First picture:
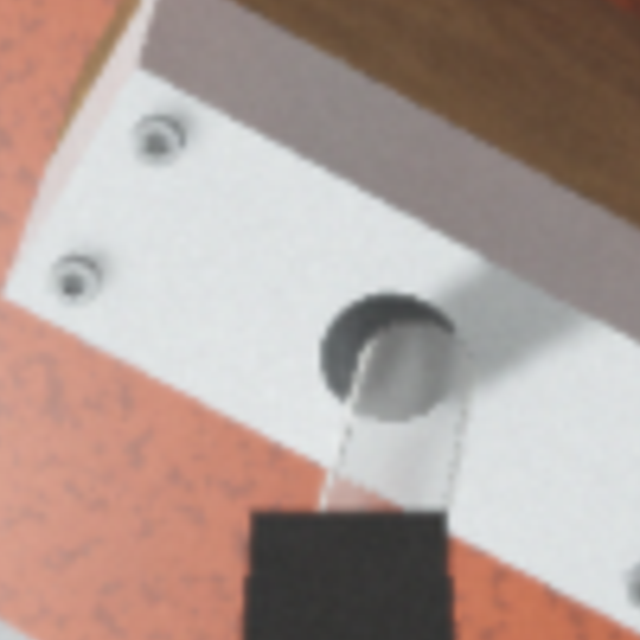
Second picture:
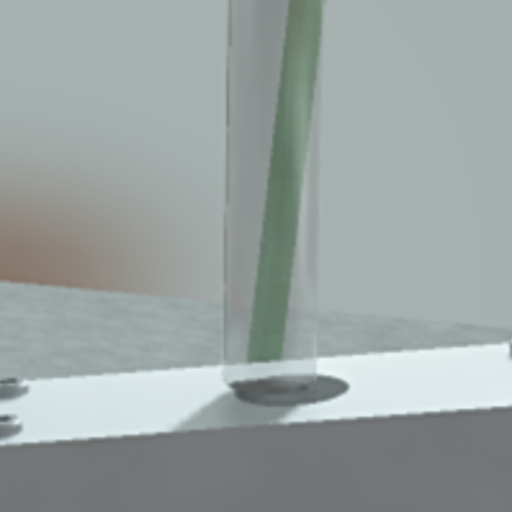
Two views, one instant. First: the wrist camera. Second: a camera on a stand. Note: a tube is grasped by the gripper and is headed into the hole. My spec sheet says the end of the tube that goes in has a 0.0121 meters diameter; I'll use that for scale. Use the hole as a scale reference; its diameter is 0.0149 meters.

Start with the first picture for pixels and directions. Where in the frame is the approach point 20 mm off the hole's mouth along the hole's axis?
[392, 447]

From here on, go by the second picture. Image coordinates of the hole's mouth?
[291, 389]

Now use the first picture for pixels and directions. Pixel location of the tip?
[418, 369]

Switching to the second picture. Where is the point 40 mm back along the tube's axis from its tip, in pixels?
[274, 74]

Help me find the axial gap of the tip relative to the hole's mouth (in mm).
1 mm

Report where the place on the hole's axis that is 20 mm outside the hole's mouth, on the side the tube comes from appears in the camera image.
[281, 238]

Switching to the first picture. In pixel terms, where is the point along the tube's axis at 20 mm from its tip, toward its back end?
[395, 468]

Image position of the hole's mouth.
[390, 358]

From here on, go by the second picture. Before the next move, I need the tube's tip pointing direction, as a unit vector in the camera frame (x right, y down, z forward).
[-0.01, 0.99, 0.11]

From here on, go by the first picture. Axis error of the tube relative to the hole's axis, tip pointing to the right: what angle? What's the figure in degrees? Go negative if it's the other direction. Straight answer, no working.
8

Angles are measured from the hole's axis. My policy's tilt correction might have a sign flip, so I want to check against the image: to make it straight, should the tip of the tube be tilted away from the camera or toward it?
The tip should be tilted away from the camera.

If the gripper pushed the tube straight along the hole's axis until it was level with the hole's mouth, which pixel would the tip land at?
[418, 365]

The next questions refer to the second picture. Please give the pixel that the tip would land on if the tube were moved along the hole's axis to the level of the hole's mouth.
[269, 392]

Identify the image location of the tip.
[268, 386]

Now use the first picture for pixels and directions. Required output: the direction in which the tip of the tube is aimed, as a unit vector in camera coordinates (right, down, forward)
[0.15, -0.39, 0.91]
